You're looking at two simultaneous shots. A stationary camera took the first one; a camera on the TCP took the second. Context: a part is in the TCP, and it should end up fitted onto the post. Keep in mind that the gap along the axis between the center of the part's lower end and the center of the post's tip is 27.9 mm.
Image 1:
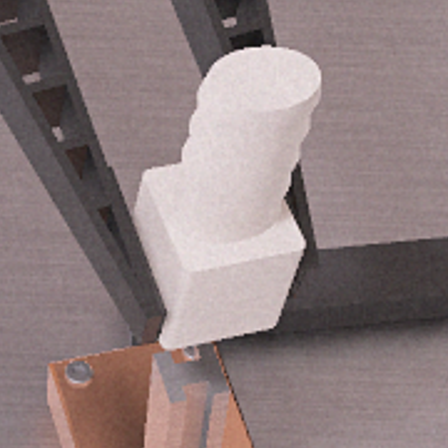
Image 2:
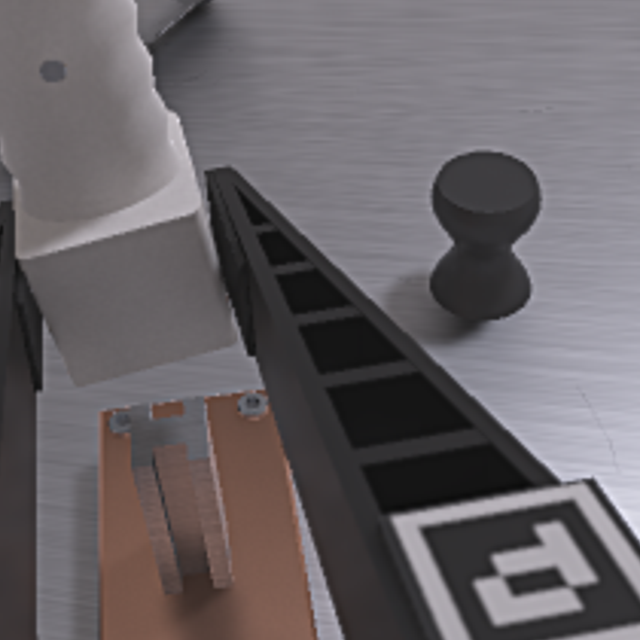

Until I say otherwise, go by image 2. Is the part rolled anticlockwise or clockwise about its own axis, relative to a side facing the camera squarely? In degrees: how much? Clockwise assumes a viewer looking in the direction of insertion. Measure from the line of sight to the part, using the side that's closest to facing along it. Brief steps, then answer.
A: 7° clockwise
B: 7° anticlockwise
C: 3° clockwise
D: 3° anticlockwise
Across its bottom, its midline runs from (68, 331) to (226, 287)
Square to the camera, that would run from (69, 338) to (223, 281)
So it's rolled about 7° clockwise
So: A

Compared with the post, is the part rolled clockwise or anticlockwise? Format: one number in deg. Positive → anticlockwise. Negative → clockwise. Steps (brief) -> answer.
Across its bottom, its midline runs from (68, 331) to (226, 287)
Matched to the post, that would run from (68, 326) to (227, 292)
So it's rolled about 5° anticlockwise
So: 5

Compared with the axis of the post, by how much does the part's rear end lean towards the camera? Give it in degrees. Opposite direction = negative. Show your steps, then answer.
If it were straight, the part would be seen about 45° from end-on
It's seen about 48° from end-on
Its rear end leans 48 - 45 = 3° further from the camera, so its bottom points nearer to the camera
So: -3

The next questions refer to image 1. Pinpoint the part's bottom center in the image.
(199, 290)

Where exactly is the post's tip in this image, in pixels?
(191, 372)

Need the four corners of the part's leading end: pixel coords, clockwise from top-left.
(119, 252), (233, 229), (279, 327), (163, 352)

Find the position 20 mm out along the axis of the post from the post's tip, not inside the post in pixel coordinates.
(199, 312)

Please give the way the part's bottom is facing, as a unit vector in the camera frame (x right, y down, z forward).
[-0.15, 0.49, 0.86]

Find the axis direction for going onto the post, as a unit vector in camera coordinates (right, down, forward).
[-0.04, 0.50, 0.86]

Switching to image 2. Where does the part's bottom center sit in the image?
(147, 309)

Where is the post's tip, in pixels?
(168, 431)

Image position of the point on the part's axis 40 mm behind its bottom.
(66, 83)

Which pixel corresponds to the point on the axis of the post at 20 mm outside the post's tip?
(150, 348)

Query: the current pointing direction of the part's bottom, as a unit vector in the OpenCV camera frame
[0.22, 0.77, 0.60]

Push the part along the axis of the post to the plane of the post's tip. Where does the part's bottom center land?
(172, 428)

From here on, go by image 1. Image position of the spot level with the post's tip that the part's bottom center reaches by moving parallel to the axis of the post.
(188, 374)
